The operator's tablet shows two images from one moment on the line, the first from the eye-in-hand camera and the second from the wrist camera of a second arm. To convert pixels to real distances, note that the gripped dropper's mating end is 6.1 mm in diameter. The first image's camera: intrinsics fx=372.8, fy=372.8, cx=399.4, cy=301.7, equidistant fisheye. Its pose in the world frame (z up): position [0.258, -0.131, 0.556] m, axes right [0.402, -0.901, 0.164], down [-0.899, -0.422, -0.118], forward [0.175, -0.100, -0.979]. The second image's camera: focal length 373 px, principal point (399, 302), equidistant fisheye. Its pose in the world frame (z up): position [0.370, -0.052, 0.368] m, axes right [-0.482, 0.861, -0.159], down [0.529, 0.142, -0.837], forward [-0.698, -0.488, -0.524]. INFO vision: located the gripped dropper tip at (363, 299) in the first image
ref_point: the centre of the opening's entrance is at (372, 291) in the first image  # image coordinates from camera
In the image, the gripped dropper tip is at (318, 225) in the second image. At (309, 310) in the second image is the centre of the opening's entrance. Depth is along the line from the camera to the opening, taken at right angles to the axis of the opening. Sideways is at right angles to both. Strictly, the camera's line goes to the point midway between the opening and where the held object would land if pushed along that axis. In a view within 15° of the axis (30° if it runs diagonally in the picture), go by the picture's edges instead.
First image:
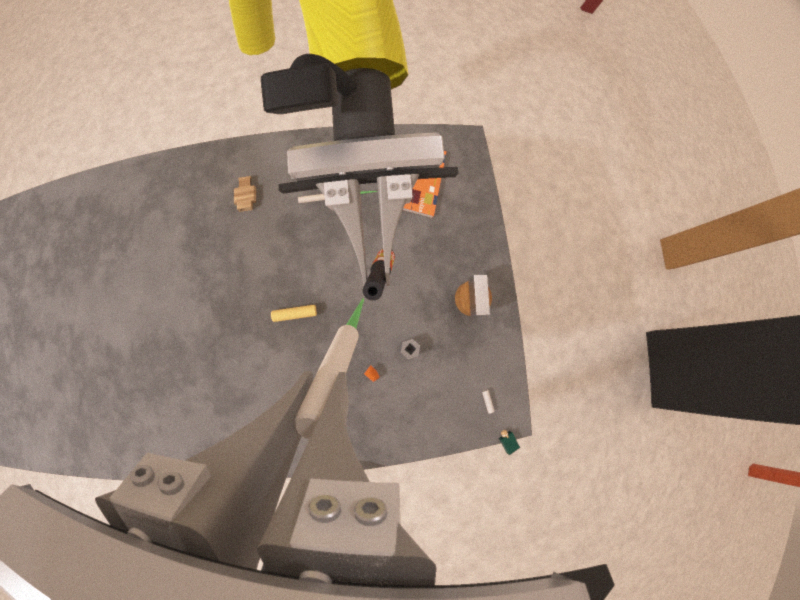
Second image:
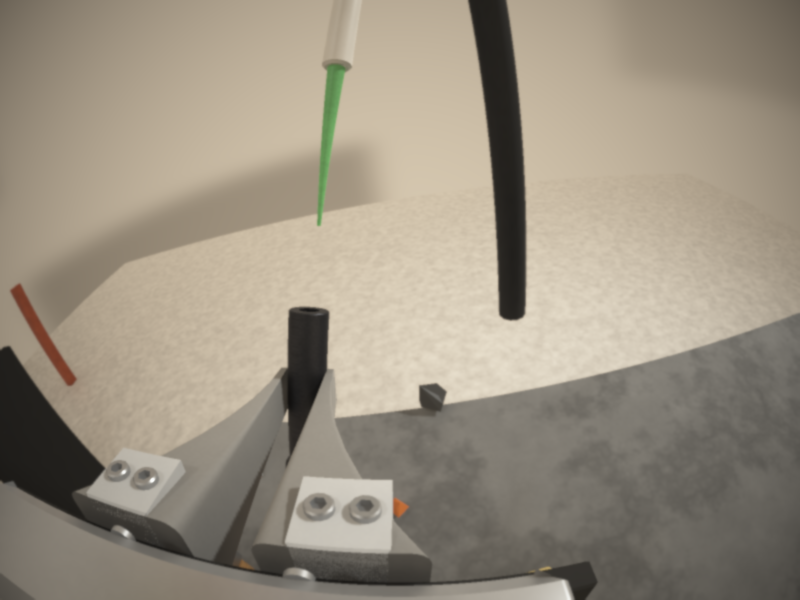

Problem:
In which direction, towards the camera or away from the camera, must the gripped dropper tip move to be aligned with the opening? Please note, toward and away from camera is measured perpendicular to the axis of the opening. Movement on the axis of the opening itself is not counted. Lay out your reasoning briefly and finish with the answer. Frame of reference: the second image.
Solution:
The second image: tip at (318, 225), opening at (309, 310)
The first image: tip at (363, 299), opening at (372, 291)
Let g be the gap along the axis, d the offset away from the second image's camera, and s the offset to the right in the second image
s ≈ 1.5 mm
In the second image it looks 26.4 mm out along the axis: 0.98 g + 0.18 d = 26.4
In the first image it looks 6.5 mm out along the axis: 0.3 g + 0.74 d + 0.6 s = 6.5
Solving: g = 27.6 mm, d = -3.6 mm
Answer: away

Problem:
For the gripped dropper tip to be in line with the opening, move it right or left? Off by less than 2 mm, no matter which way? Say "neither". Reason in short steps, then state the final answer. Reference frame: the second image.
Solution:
Tip at (318, 225), opening at (309, 310)
Gap along the axis ≈ 27.5 mm
Pushed straight in, it lands at (313, 312)
Its miss has a component of 4.6 px right
Scale that way ≈ 3.05 px/mm
Offset = 4.6 / 3.05 = 1.5 mm
Answer: neither
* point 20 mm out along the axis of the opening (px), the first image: (369, 300)
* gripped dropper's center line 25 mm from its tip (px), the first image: (357, 313)
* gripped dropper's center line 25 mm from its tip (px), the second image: (326, 148)
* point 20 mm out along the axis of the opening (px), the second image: (312, 249)
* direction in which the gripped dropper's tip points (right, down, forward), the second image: [-0.08, 0.99, 0.14]
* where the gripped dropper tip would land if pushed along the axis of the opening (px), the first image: (368, 286)

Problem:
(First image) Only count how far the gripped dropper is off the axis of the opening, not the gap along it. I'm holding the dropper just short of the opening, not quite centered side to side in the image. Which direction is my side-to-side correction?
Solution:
Rightward.
